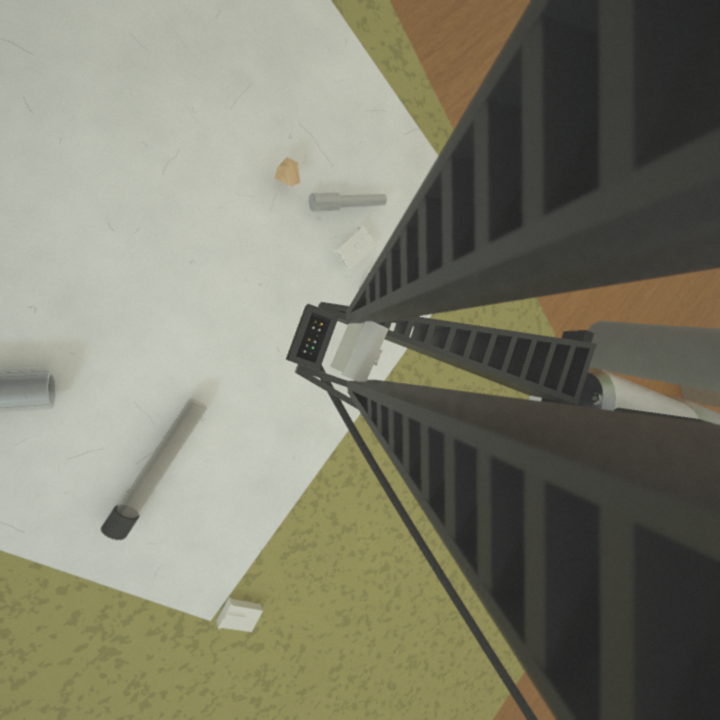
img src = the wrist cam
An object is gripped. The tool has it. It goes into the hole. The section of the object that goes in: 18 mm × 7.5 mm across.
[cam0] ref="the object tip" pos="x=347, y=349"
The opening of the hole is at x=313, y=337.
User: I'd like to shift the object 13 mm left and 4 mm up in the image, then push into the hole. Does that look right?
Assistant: Not yet. Roll the object 2.9° counterclockwise, as seen from its rear end. Then make that move, and guide it straight in.

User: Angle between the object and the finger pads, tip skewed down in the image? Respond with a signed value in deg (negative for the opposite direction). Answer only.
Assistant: -2.3

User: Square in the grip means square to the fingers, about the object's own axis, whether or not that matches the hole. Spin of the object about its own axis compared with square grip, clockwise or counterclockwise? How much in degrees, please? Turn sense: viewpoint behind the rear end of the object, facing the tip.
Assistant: Clockwise, 23.8°

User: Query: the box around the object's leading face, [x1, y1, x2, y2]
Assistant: [329, 324, 365, 373]

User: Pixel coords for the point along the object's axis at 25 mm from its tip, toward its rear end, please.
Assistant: x=362, y=351

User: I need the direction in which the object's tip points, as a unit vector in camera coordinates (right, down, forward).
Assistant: [-0.23, -0.06, 0.97]

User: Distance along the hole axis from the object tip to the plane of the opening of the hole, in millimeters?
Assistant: Unclear when looking along the axis: probably 2 to 18 mm. A side view would help.

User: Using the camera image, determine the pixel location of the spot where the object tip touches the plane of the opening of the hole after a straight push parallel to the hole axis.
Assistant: x=345, y=348

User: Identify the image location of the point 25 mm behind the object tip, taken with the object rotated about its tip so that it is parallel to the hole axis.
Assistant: x=363, y=349

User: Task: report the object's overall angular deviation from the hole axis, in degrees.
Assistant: 1.2°
